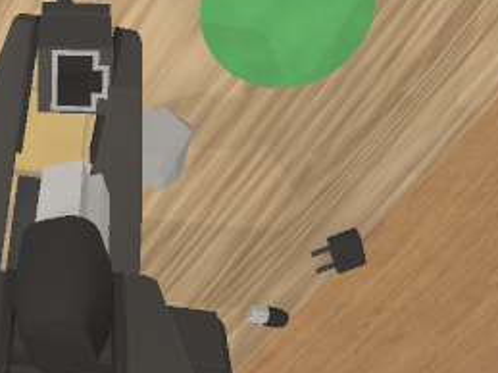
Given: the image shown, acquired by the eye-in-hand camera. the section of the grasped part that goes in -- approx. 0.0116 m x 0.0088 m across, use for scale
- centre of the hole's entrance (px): (74, 81)
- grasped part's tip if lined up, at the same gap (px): (72, 203)
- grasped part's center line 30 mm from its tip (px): (61, 328)

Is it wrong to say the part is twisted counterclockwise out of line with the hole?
No

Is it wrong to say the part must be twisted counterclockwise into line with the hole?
Yes

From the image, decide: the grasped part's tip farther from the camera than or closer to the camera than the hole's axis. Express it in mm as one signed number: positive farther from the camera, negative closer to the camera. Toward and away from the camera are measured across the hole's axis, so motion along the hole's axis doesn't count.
-2.7

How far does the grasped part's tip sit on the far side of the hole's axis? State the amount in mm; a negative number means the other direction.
-2.7
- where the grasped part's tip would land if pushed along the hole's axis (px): (75, 69)
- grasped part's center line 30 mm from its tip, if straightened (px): (70, 328)

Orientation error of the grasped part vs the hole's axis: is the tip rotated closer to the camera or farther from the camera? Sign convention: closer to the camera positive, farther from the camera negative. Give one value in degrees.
0
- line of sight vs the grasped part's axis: 38 degrees

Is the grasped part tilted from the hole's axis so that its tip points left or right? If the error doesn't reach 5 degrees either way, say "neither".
neither

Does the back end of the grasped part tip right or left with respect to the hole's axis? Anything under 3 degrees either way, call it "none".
none
